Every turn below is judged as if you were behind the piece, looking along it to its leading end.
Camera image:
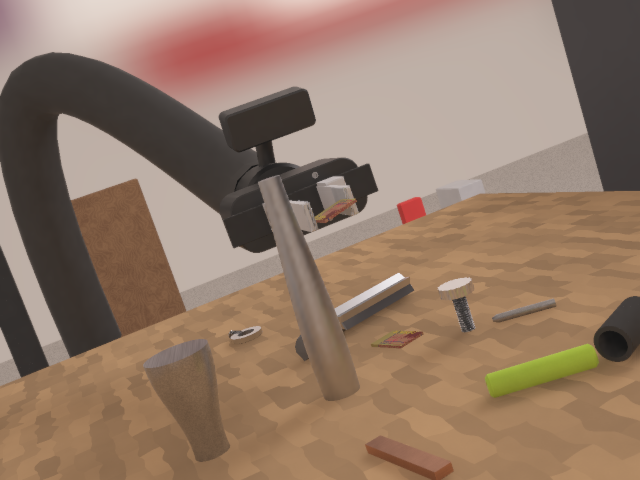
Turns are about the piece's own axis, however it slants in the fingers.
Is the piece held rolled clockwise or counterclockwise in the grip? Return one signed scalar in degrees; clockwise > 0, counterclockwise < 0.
12
